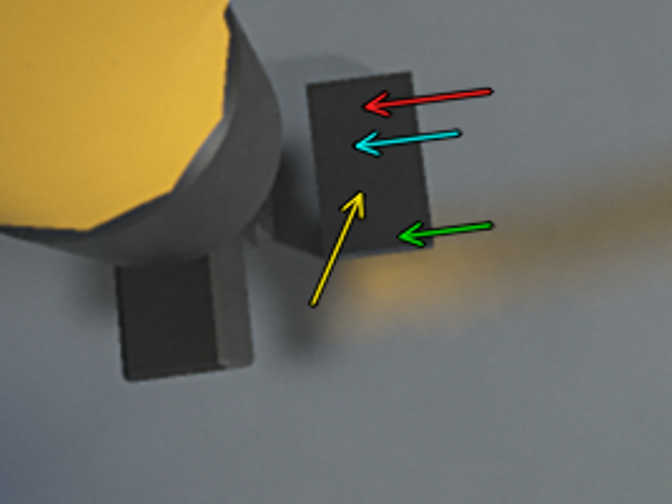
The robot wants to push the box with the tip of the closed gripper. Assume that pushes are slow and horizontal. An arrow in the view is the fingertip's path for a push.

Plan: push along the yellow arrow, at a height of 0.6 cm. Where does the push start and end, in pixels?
From (313, 303) to (360, 195)

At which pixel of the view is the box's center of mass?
(370, 167)

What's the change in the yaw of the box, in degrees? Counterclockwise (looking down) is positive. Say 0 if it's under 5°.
0
